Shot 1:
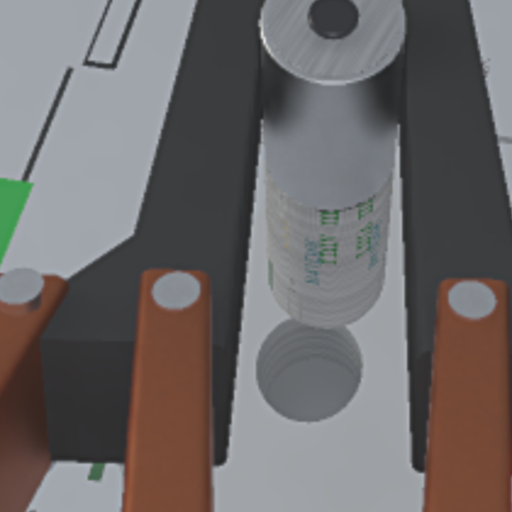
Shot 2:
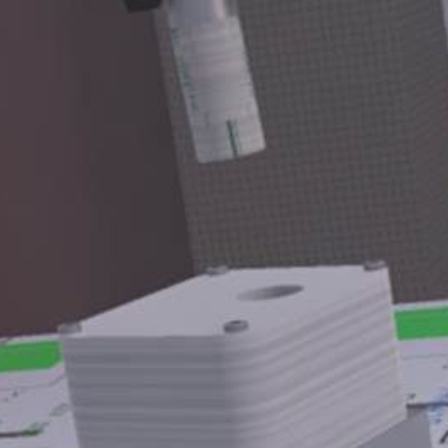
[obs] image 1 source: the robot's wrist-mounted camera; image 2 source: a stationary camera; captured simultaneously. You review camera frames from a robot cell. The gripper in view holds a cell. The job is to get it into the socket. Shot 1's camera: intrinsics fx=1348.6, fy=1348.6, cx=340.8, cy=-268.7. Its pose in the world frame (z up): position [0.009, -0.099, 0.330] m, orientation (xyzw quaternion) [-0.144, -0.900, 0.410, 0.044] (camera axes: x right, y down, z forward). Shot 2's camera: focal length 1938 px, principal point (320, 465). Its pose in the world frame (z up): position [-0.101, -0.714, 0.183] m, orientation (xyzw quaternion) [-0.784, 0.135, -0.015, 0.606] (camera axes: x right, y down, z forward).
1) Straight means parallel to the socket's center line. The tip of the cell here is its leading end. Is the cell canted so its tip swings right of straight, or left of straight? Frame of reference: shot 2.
Right
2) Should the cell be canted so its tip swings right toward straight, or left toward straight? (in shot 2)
Left
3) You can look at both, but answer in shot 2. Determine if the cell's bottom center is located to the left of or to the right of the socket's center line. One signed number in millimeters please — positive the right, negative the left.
-4.5
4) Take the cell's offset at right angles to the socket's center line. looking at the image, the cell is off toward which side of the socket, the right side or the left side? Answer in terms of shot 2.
the left side
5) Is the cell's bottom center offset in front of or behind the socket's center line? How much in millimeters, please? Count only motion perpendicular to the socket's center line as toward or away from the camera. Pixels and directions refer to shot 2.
Behind, 2.3 mm
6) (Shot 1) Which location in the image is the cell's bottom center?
(326, 271)
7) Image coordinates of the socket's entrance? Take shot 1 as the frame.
(309, 366)
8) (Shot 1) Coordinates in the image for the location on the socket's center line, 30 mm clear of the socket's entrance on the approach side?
(299, 284)
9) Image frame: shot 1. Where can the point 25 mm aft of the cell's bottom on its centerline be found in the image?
(328, 188)
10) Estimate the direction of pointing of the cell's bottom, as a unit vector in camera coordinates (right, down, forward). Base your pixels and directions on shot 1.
[-0.02, 0.75, 0.66]
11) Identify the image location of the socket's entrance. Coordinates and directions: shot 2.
(269, 292)
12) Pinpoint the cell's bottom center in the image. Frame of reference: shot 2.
(231, 155)
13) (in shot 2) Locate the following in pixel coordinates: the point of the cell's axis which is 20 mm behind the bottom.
(216, 80)
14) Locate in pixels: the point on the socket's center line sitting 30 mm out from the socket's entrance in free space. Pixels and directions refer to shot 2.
(253, 182)
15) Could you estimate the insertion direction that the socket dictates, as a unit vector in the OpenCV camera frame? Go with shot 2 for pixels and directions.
[0.14, 0.95, 0.27]
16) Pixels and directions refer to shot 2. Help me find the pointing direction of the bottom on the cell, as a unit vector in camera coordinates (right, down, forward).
[0.20, 0.95, 0.26]
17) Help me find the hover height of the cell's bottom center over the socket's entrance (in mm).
37.6 mm
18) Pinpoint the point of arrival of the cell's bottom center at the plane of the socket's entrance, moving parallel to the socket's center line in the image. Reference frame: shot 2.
(252, 293)
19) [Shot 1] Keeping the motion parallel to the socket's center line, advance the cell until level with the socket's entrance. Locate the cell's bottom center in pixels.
(336, 376)
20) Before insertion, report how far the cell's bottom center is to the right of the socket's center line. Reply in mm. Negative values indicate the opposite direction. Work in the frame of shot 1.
4.5
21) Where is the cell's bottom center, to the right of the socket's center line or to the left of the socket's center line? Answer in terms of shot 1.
Right
